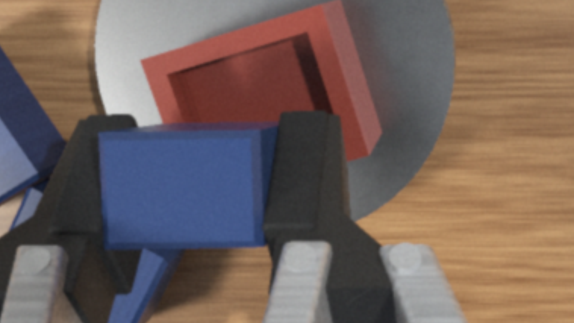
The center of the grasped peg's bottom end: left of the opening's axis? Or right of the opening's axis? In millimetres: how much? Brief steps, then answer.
Leading end at (233, 169), opening at (254, 107)
Gap along the axis ≈ 1.6 mm
Pushed straight in, it lands at (235, 167)
Its miss has a component of 22.3 px left
Scale that way ≈ 5.23 px/mm
Offset = 22.3 / 5.23 = 4.3 mm
Answer: Left, 4.3 mm
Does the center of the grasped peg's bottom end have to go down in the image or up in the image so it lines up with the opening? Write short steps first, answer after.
Leading end at (233, 169), opening at (254, 107)
Gap along the axis ≈ 1.6 mm
Pushed straight in, it lands at (235, 167)
Its miss has a component of 60.0 px down in the image
Scale that way ≈ 5.21 px/mm
Offset = 60.0 / 5.21 = 11.5 mm
Answer: Up
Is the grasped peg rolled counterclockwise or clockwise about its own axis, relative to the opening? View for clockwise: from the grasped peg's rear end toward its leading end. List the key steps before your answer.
Across its leading end, its midline runs from (231, 128) to (234, 210)
Matched to the opening, that would run from (220, 130) to (245, 208)
So it's rolled about 15° clockwise
Answer: Clockwise
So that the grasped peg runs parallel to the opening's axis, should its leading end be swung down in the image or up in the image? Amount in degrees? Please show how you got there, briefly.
Leading end at (233, 169)
30 mm back along its center line: (186, 188)
If it were straight, that would be at (181, 213)
The difference has a component of 25.4 px up in the image
At about 6.23 px/mm, that's 25.4 / 6.23 = 4.1 mm
Its rear end leans asin(4.1 / 30) = 8° that way, so its leading end points down in the image
Answer: Up, 8°
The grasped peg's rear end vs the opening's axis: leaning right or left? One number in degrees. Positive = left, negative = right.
-2
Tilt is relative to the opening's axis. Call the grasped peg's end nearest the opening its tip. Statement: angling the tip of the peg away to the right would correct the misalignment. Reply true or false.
true
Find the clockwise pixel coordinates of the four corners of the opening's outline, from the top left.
(166, 74), (307, 31), (342, 141), (204, 181)
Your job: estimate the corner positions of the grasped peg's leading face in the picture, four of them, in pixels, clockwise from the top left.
(173, 129), (290, 127), (292, 209), (176, 211)
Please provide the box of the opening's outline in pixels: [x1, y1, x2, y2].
[166, 31, 342, 181]
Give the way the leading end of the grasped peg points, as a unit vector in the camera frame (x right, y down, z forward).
[0.02, -0.08, 1.00]
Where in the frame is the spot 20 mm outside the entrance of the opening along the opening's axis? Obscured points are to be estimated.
(225, 127)
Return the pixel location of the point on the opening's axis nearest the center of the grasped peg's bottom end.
(252, 109)
